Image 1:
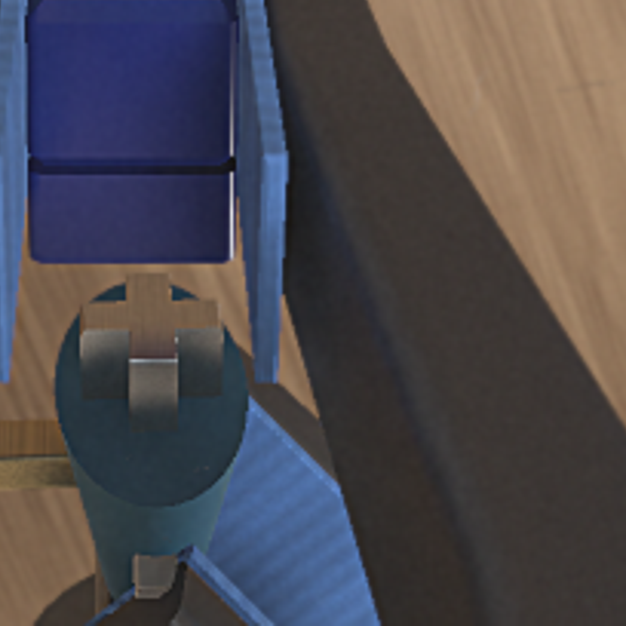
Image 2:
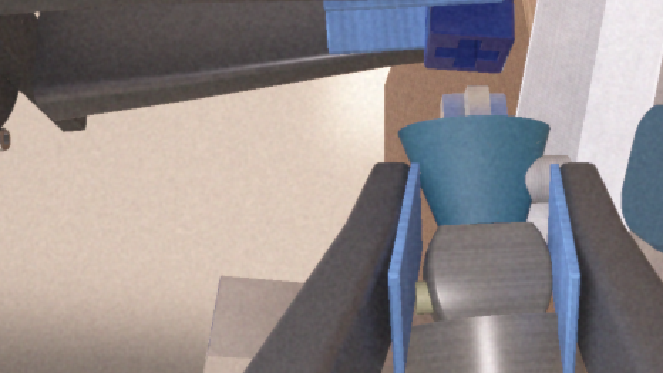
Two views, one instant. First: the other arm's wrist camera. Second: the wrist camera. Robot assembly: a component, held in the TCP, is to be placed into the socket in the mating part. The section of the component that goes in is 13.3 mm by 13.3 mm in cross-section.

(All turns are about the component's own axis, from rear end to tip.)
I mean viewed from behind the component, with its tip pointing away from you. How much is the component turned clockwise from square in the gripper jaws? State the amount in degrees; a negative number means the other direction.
10

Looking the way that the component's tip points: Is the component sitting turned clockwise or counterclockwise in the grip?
clockwise

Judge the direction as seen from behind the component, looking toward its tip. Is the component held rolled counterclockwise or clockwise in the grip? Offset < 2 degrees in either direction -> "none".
clockwise
